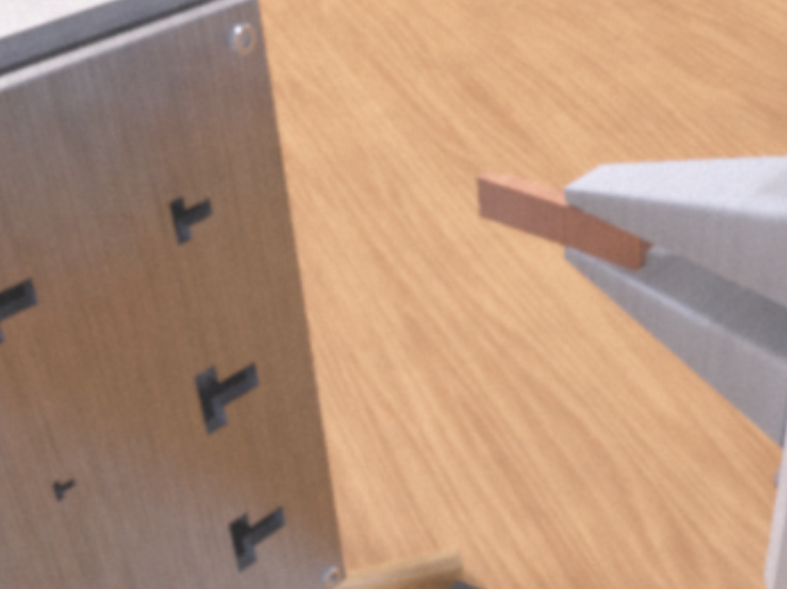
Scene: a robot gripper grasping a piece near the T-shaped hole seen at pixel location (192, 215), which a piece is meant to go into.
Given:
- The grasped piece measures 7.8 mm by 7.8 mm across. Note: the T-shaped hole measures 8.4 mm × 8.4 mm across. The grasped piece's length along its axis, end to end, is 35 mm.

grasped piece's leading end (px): [491, 188]
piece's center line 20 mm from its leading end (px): [578, 217]
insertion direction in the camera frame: [-0.75, -0.40, 0.52]
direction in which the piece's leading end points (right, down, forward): [-0.75, -0.38, 0.54]
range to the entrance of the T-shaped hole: 22.2 cm
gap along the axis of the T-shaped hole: 33.5 mm
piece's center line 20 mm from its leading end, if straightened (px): [579, 220]
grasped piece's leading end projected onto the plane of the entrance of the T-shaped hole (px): [362, 140]
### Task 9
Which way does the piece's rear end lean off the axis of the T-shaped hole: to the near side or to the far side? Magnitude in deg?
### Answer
near side, 1 deg
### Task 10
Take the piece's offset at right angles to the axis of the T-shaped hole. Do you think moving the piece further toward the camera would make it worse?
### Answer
No
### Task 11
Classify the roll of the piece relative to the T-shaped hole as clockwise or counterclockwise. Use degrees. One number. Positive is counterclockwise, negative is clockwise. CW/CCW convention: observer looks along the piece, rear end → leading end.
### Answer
0
